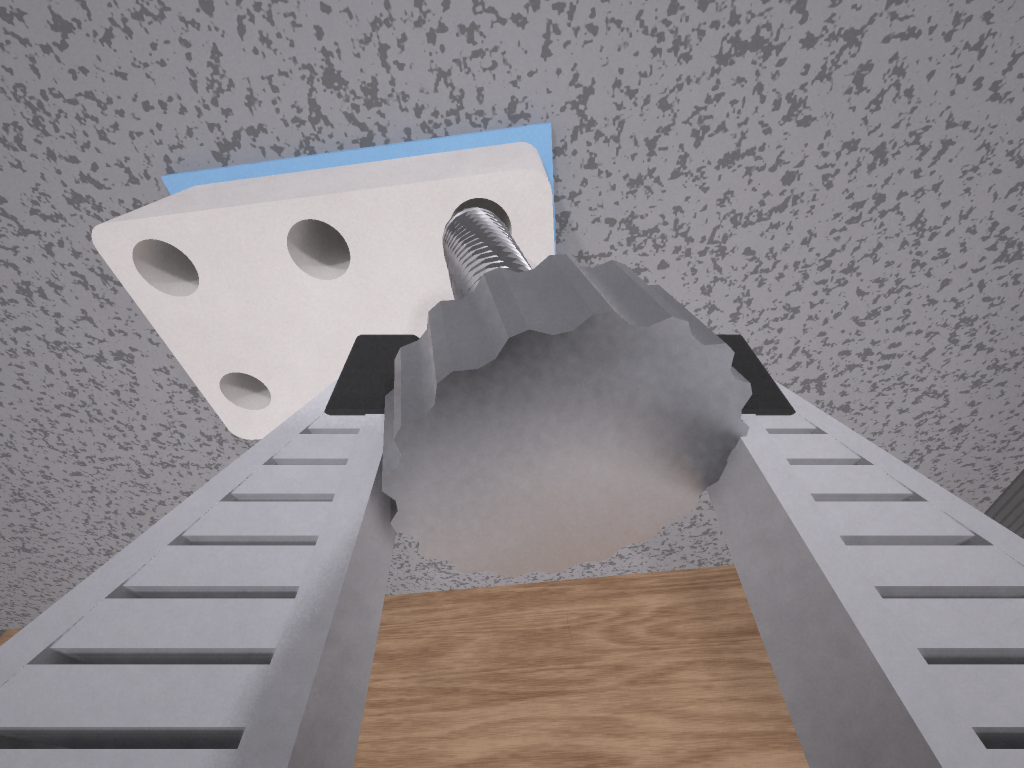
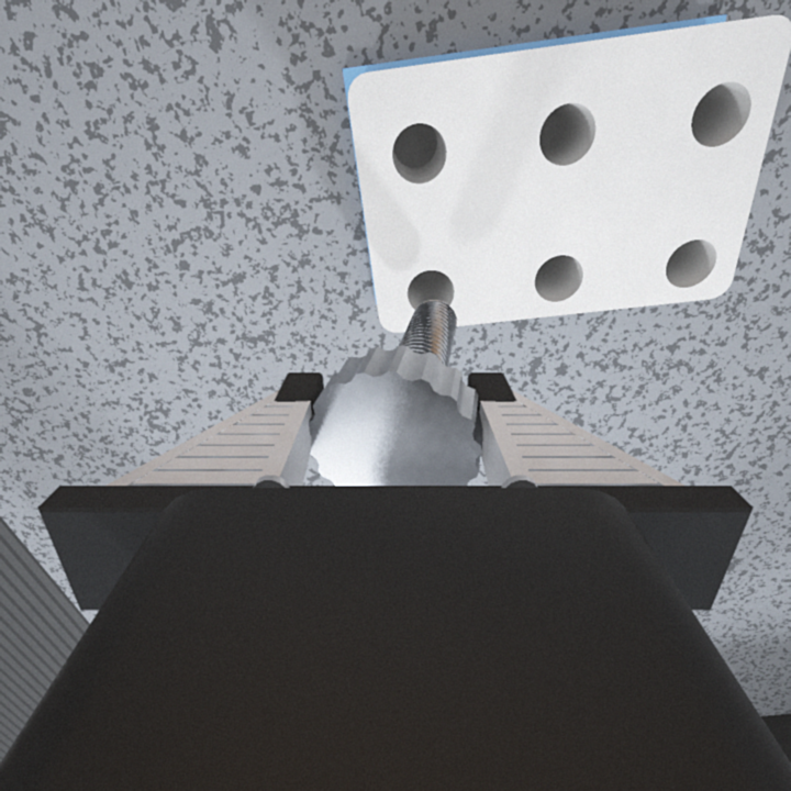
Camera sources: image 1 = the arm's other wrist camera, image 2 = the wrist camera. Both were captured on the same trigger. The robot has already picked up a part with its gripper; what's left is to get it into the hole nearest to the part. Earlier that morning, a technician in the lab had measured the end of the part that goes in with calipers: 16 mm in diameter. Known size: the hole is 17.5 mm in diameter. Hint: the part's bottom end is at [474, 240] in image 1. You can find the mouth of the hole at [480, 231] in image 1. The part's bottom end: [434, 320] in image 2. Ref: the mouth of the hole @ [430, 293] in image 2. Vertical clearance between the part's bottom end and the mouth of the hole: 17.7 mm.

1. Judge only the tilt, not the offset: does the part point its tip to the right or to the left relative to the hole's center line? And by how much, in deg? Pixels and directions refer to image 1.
11.1° left

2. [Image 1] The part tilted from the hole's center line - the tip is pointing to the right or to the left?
Left

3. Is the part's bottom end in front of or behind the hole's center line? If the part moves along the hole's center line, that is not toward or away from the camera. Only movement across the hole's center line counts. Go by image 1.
In front

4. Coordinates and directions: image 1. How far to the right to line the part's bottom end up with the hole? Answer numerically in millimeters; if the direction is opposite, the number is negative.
1.0

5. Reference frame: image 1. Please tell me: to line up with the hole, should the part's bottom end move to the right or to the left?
Right
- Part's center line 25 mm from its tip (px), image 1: [493, 284]
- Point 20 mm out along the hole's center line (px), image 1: [476, 258]
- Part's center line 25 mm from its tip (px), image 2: [424, 352]
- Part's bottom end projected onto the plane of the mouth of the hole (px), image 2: [431, 302]
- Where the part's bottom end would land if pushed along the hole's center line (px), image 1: [478, 218]
